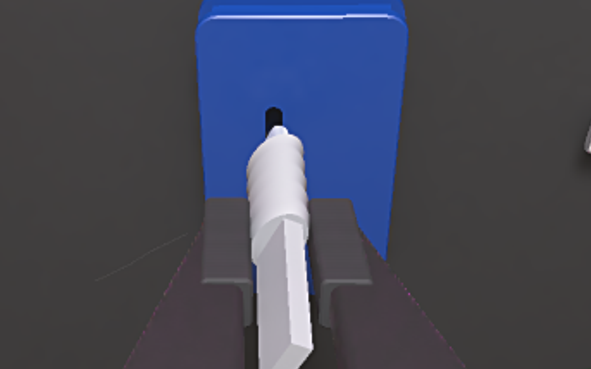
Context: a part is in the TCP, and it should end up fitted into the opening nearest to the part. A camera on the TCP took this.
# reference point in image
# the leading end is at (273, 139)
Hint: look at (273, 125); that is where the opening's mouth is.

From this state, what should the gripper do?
Swing the part's tail end 3.2° left, pivoting on its leading end. Turn it 26.2° counterclockwise, as seen from its tail end. Then guide it straight in.

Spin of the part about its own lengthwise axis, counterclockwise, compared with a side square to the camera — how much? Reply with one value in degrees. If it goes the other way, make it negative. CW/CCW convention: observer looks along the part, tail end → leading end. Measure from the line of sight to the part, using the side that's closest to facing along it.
-28.6

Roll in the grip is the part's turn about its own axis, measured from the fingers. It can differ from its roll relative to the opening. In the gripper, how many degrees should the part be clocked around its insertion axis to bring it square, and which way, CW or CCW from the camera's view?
24.0° CCW

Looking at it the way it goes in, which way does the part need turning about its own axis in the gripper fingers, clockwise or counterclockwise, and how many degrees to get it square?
24.0° counterclockwise
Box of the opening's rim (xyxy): [264, 107, 282, 143]
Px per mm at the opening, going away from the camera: 3.5
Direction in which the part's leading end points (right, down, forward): [0.02, -0.66, 0.75]
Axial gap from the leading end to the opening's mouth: 5.9 mm
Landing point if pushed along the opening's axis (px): (274, 125)
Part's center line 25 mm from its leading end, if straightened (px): (270, 208)
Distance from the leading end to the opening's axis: 0.0 mm
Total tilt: 3.6°
